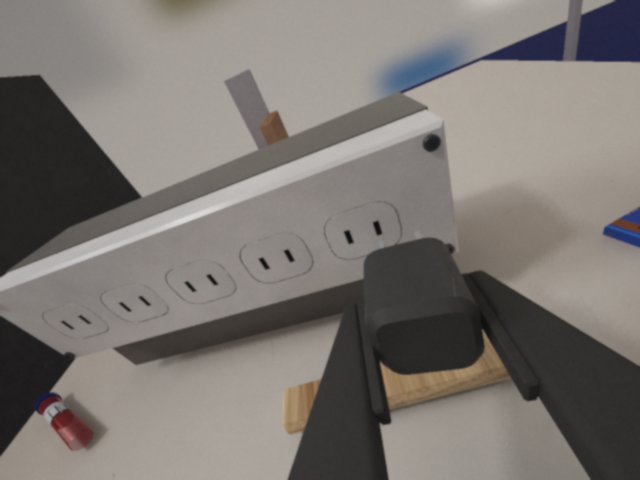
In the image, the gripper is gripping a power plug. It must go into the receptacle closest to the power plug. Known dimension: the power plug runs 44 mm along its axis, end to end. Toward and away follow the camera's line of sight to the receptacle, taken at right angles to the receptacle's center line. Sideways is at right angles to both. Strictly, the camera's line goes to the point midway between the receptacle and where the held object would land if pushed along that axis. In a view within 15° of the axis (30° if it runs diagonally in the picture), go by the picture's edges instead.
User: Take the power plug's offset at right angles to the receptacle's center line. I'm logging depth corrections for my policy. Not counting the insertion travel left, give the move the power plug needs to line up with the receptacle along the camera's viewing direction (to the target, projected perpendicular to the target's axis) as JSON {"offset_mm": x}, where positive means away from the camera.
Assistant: {"offset_mm": 2.5}
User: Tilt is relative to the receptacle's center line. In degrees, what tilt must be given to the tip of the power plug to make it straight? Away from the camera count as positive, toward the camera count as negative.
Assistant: -5°
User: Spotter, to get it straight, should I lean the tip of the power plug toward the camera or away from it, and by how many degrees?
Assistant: Toward the camera, 5°
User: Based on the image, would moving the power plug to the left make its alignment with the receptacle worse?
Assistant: No
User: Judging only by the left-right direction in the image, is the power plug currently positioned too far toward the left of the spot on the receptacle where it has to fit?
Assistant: No
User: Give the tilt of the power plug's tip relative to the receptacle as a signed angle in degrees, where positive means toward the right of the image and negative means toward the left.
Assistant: +5°
